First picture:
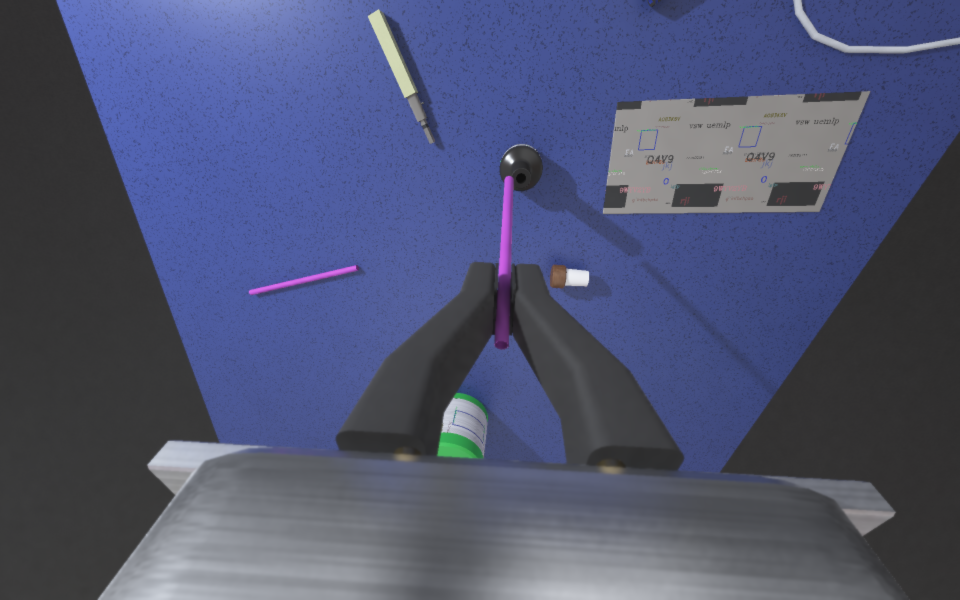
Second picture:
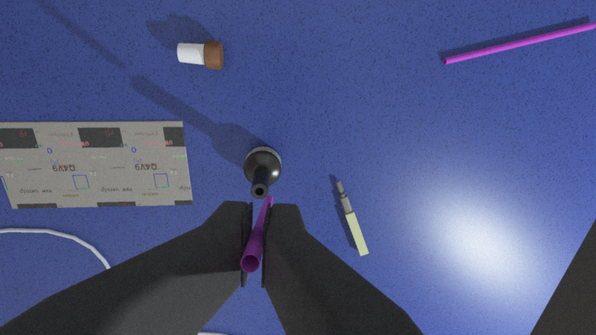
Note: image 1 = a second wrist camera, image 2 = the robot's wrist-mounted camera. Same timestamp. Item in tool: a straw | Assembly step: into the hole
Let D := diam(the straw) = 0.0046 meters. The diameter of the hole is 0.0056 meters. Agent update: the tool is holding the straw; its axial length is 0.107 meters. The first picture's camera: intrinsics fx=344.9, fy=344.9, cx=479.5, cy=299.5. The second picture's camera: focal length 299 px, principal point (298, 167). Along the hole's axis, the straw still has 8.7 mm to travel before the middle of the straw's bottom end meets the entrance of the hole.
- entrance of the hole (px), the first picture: (521, 178)
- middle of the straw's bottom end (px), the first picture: (509, 180)
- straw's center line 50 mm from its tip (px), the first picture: (506, 236)
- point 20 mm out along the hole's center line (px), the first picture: (521, 184)
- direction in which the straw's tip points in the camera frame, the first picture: [0.08, -0.72, 0.69]
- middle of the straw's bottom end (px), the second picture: (269, 198)
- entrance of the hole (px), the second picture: (259, 191)
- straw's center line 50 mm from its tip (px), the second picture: (264, 215)
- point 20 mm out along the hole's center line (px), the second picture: (257, 207)
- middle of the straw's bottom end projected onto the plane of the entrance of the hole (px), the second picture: (269, 192)
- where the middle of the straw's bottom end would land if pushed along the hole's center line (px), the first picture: (509, 177)

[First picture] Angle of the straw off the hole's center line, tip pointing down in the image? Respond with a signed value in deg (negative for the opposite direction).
-18

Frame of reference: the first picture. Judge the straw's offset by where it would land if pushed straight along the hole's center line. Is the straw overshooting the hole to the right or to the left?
left

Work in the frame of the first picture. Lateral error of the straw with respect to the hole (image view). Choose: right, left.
Left

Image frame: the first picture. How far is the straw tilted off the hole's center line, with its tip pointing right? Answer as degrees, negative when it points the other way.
-1

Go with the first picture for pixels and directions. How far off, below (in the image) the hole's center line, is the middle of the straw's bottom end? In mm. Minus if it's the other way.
0

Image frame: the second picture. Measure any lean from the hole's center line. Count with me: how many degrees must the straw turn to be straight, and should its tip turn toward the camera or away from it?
18 degrees, toward the camera.

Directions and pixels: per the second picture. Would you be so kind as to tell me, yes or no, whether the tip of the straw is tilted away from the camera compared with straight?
Yes
